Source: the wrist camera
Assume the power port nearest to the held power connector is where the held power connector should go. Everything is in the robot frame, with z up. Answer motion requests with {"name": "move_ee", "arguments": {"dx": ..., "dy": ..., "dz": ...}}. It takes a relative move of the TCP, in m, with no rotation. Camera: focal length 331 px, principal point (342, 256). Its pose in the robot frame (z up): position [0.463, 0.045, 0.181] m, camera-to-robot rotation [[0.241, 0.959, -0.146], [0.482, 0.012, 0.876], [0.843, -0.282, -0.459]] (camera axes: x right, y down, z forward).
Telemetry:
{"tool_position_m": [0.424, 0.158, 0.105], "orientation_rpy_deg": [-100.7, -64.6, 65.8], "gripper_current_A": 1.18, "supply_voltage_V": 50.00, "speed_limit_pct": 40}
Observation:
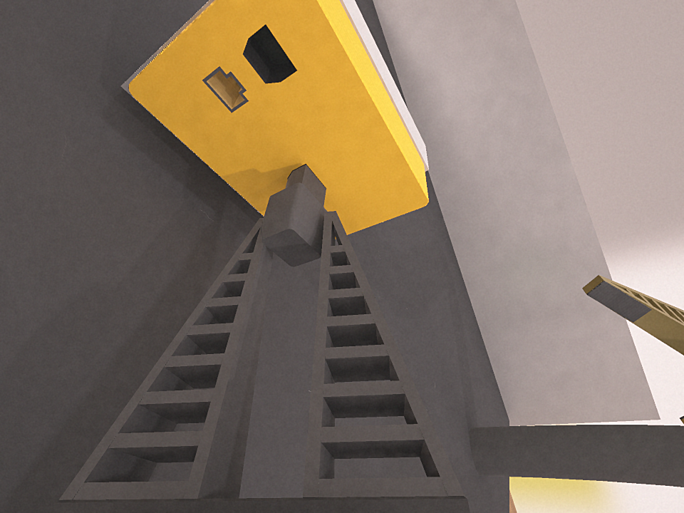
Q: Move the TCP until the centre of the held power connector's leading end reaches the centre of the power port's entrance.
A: {"name": "move_ee", "arguments": {"dx": -0.001, "dy": 0.002, "dz": -0.001}}
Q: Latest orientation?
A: [-100.7, -64.6, 65.8]
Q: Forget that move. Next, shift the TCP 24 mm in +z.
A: {"name": "move_ee", "arguments": {"dx": 0.000, "dy": 0.000, "dz": 0.024}}
